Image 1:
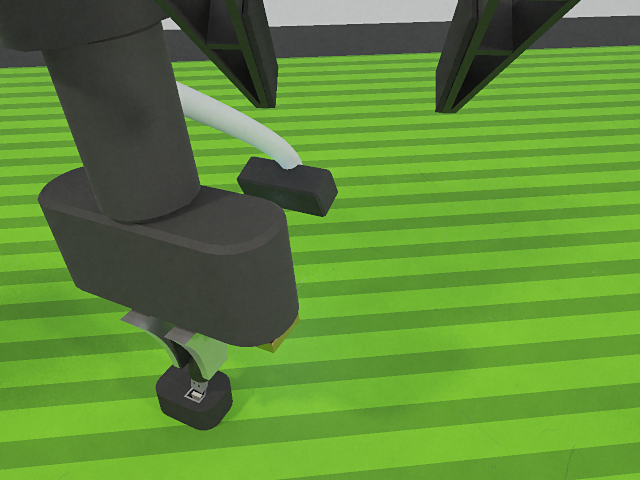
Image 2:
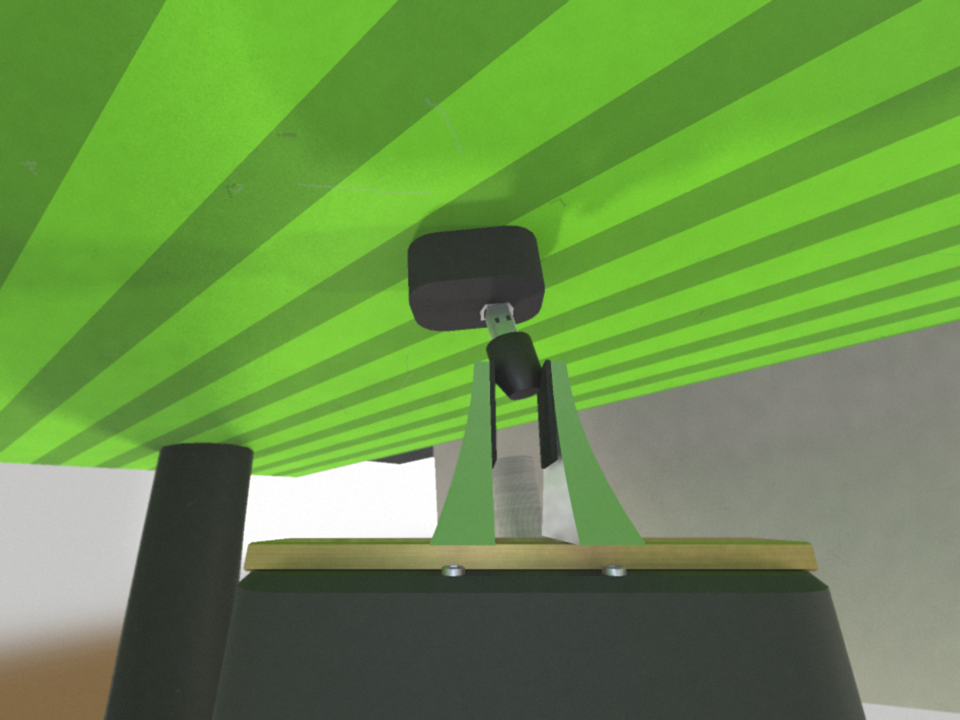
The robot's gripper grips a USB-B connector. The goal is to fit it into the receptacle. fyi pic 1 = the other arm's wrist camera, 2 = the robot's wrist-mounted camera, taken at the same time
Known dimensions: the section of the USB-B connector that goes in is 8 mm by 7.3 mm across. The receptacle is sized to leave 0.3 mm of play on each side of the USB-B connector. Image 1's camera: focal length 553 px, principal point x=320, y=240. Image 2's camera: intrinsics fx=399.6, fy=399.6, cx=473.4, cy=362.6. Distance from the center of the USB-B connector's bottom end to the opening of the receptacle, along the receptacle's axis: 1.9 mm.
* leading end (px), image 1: x=200, y=386
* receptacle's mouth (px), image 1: x=196, y=393
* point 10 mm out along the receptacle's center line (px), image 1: x=194, y=382
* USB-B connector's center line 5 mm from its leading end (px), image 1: x=200, y=381
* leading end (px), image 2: x=497, y=310
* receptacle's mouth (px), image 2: x=496, y=311
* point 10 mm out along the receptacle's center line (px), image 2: x=500, y=338
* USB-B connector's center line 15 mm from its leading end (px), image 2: x=510, y=351
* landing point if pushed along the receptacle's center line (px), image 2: x=496, y=305
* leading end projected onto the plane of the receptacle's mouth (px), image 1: x=200, y=388

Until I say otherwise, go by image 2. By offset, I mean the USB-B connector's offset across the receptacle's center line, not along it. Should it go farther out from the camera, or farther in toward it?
Farther out from the camera, 4.0 mm.

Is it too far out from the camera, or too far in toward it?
Too far in toward the camera, 4.0 mm.

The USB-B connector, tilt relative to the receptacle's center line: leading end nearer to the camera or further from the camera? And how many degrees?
further, 2°

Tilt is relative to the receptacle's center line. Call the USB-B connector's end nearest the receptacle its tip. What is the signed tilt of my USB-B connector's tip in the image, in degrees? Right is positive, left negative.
-9°

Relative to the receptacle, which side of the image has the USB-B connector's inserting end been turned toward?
Left
